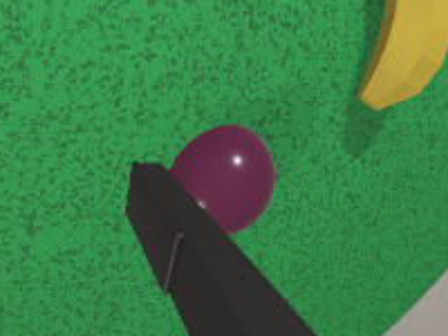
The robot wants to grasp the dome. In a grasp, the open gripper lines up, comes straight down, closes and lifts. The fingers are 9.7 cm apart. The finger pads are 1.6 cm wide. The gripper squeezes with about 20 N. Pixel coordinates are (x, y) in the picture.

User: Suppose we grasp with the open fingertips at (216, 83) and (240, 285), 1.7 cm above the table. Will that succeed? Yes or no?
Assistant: No
